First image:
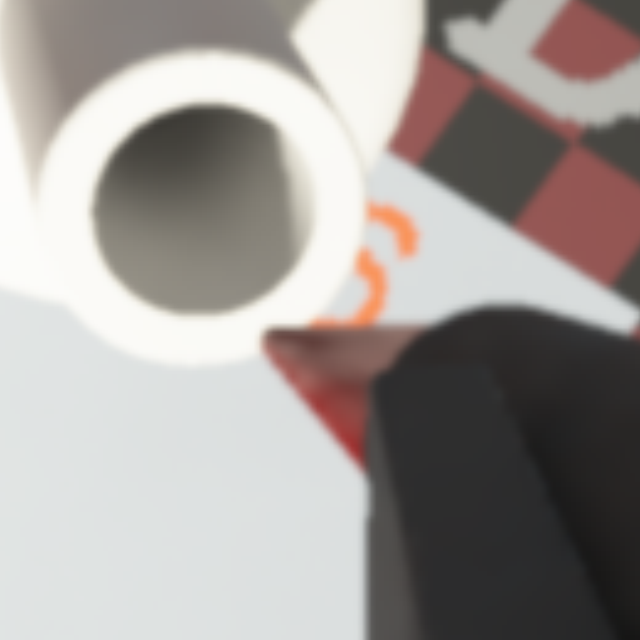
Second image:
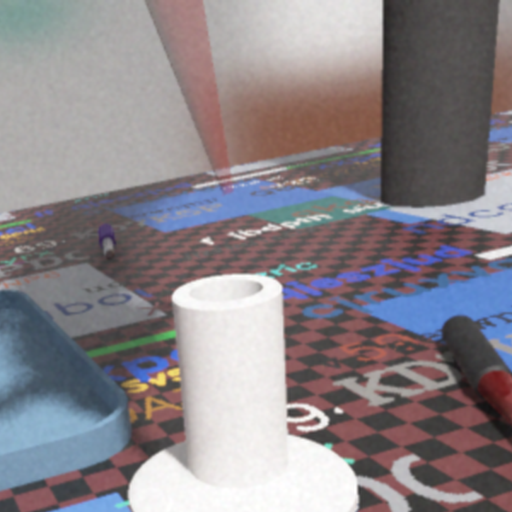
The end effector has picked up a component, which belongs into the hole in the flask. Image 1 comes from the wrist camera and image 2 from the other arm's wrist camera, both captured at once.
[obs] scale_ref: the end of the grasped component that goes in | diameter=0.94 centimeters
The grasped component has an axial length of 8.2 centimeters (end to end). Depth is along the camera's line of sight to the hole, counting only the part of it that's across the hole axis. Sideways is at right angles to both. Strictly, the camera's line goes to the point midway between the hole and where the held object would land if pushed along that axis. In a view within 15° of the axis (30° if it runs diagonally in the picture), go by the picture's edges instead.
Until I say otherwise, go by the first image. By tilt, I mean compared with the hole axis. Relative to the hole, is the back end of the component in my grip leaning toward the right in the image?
Yes

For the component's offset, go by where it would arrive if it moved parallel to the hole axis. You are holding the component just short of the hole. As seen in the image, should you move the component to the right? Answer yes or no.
No

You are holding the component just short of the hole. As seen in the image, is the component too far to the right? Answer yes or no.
Yes

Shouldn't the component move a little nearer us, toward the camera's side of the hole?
Yes

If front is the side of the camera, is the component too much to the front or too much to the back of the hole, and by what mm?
Too much to the back, 1.4 mm.

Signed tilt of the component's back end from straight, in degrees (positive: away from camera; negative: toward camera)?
-13°

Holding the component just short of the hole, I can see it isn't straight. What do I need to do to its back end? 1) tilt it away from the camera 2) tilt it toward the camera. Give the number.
1

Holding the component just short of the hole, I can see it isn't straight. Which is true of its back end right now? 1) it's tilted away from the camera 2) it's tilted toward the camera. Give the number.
2
